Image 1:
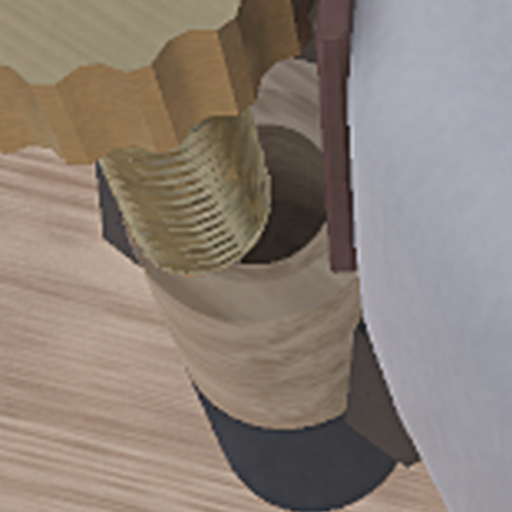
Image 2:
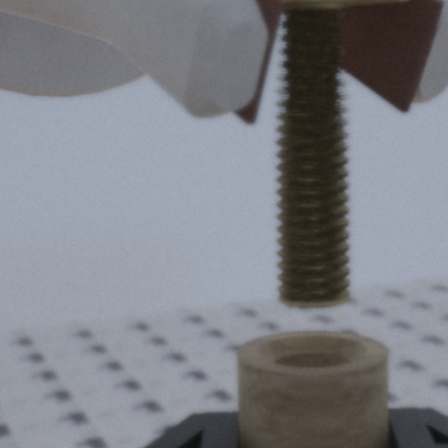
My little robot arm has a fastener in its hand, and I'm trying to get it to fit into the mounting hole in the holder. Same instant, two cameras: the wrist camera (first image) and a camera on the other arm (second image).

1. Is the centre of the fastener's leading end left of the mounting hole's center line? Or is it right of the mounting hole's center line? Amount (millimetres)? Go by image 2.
0.2 mm right

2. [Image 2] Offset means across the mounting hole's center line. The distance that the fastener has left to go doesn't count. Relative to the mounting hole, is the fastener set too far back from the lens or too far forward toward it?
Too far back from the lens, 3.9 mm.

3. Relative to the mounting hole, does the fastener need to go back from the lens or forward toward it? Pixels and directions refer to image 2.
Forward toward the lens, 3.9 mm.
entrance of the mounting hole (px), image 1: (258, 182)
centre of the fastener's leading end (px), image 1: (199, 206)
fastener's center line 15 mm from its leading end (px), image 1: (161, 92)
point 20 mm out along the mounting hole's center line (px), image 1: (218, 28)
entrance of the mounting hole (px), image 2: (312, 350)
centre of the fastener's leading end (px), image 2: (313, 300)
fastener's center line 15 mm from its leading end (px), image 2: (312, 157)
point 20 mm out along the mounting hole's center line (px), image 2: (310, 155)
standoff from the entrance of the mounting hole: 4.4 mm
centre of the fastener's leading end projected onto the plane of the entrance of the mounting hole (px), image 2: (314, 340)
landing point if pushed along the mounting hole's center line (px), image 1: (209, 234)

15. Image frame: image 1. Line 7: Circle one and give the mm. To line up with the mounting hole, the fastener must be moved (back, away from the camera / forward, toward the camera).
Back, away from the camera, 1.9 mm

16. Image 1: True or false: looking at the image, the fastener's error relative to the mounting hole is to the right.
False

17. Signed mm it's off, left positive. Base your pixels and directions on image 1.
3.5 mm
